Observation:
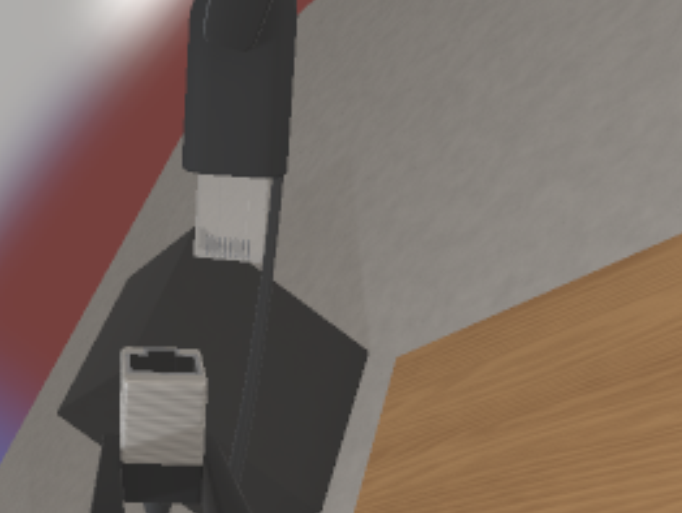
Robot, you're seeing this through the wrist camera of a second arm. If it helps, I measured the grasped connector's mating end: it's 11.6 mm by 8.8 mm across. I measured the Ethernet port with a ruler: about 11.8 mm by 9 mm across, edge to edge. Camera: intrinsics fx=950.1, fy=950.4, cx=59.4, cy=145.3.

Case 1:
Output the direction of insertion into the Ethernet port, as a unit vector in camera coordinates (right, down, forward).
[-0.01, 0.97, 0.23]
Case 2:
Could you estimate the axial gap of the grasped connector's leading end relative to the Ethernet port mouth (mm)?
21 mm
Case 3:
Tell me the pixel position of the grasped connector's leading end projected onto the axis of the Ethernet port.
(167, 253)
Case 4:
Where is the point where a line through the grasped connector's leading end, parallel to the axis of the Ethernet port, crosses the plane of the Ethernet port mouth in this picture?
(222, 366)
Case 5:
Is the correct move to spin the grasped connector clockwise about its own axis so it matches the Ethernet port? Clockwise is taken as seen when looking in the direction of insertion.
no
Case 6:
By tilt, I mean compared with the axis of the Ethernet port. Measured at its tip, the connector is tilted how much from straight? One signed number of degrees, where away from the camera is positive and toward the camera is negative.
-5.9°
